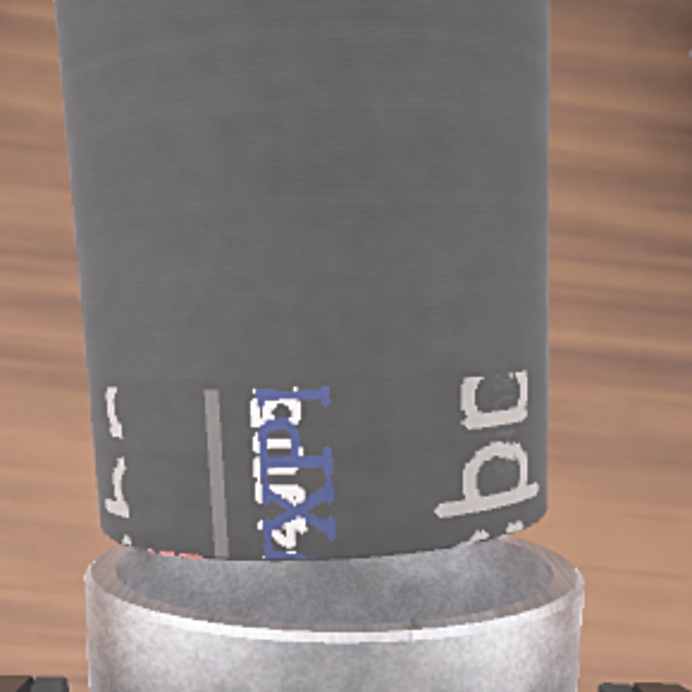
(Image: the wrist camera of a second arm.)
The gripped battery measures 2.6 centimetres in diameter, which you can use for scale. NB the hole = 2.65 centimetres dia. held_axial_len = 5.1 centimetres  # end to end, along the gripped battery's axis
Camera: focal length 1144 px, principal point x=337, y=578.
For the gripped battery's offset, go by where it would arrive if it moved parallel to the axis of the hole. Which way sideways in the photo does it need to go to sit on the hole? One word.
right

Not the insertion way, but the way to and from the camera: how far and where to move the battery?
1.9 mm farther from the camera

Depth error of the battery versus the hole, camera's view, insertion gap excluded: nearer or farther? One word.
nearer

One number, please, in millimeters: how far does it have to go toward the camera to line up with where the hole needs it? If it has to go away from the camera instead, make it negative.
-1.9 mm

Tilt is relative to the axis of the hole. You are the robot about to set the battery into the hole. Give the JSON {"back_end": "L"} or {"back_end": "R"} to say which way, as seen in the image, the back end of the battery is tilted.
{"back_end": "L"}

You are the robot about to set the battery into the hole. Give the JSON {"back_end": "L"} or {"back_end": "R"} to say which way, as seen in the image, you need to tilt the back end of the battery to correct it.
{"back_end": "R"}

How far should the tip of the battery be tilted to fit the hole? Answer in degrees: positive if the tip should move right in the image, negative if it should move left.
-3°
